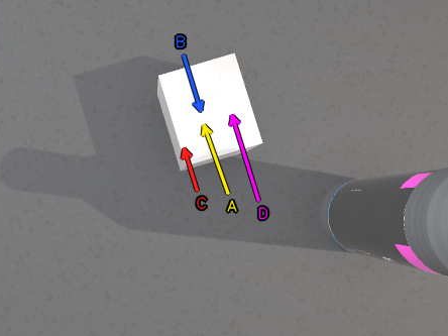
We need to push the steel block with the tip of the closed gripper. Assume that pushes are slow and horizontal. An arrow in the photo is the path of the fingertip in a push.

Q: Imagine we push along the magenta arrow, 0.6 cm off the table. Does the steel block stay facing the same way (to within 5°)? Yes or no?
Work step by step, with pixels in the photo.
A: The push goes from (258, 200) to (232, 116).
In the photo, it goes mostly up.
The center of mass is at (205, 116). Projected to the push's height, it's at (202, 121).
The push's line passes right of the center of mass.
Pushing up, right of the center of mass, turns it counterclockwise.
Answer: No
